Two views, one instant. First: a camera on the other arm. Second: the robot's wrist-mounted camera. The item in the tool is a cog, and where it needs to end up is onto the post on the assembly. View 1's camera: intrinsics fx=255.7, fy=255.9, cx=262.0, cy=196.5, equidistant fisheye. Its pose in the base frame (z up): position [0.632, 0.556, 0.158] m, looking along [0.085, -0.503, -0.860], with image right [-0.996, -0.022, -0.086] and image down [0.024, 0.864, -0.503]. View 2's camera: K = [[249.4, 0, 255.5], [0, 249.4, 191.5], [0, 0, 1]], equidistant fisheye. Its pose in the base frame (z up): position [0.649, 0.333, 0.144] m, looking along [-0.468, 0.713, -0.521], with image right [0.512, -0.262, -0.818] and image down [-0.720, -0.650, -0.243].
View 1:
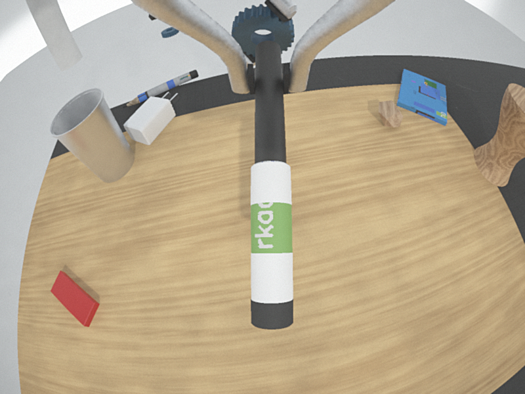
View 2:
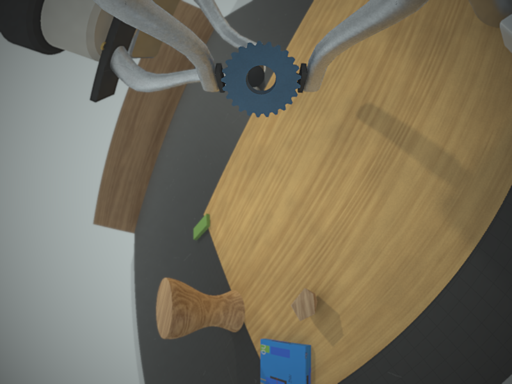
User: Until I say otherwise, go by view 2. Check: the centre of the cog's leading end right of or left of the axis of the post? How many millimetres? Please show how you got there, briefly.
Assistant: Leading end at x=261, y=77, post at x=252, y=75
Gap along the axis ≈ 11.9 mm
Pushed straight on, it lands at x=261, y=74
Its miss has a component of 9.3 px right
Scale that way ≈ 2.13 px/mm
Offset = 9.3 / 2.13 = 4.4 mm
Answer: Right, 4.4 mm
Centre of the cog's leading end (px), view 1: x=262, y=38
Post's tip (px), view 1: x=268, y=49
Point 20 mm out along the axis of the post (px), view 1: x=267, y=22
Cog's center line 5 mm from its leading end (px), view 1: x=263, y=31
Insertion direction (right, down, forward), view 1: [0.01, 0.98, -0.19]
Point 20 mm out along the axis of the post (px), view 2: x=250, y=80
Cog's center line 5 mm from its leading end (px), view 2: x=261, y=78
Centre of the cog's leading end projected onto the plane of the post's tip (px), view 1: x=262, y=54

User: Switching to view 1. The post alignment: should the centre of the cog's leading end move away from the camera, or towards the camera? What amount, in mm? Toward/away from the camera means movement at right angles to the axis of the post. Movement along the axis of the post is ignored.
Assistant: Towards, 3.6 mm

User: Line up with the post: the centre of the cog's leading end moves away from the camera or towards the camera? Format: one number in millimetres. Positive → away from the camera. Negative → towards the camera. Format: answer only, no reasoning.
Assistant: -3.6
